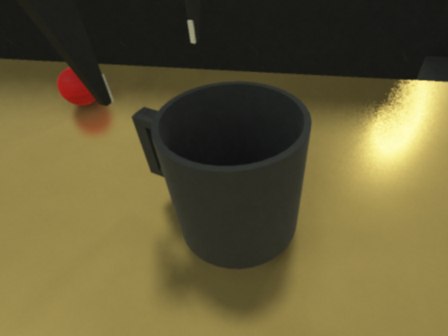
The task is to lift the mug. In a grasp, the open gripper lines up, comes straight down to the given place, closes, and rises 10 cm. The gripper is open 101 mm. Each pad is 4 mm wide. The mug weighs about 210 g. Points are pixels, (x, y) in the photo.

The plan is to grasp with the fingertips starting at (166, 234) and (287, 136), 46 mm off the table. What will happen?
It's held firmly, and lifts cleanly.
